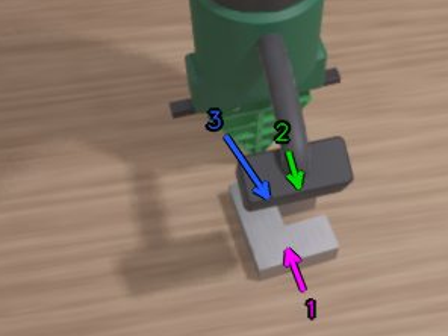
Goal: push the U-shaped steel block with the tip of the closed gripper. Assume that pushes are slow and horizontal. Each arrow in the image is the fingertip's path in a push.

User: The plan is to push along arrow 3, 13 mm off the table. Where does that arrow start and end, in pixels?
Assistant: From (226, 137) to (267, 196)

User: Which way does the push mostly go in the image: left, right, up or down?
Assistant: down

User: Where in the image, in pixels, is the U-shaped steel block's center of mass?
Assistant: (279, 222)

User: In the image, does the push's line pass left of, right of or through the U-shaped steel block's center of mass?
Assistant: Through it

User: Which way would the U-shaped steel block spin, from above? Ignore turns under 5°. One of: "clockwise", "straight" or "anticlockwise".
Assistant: straight
